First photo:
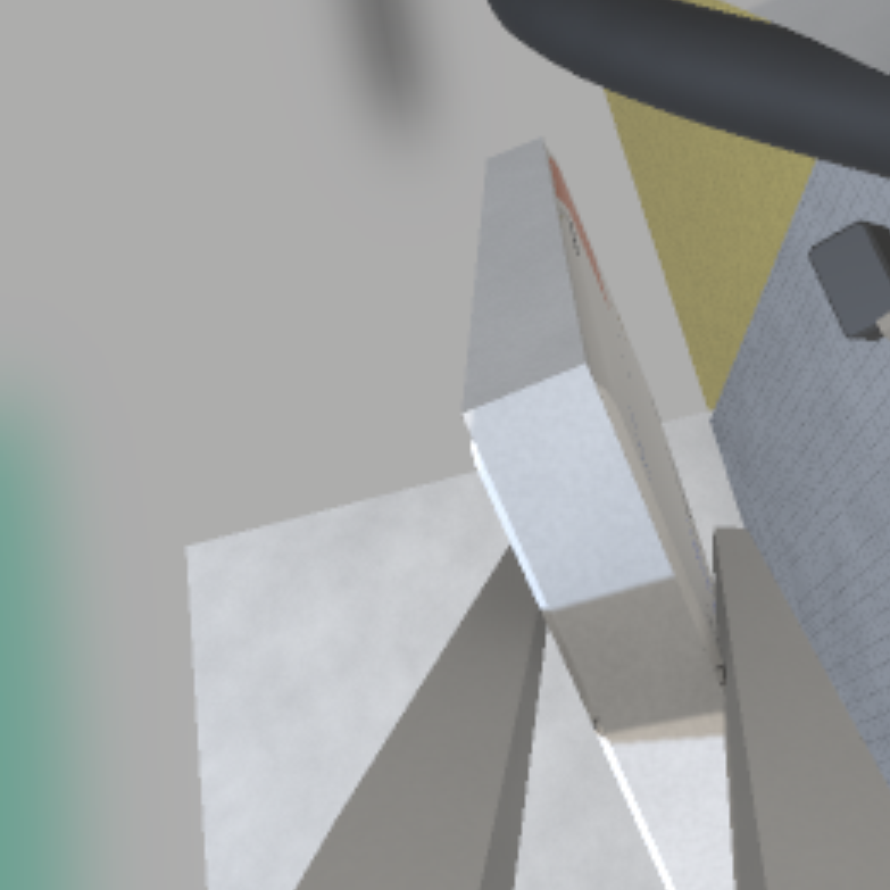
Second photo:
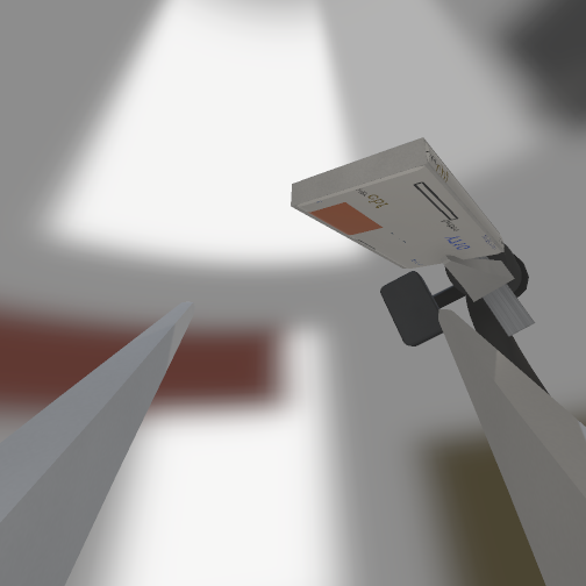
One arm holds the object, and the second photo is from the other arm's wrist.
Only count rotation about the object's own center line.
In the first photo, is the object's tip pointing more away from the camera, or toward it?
away

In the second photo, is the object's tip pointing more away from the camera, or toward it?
toward

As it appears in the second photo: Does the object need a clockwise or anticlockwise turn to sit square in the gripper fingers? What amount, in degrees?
anticlockwise, 22.3 deg
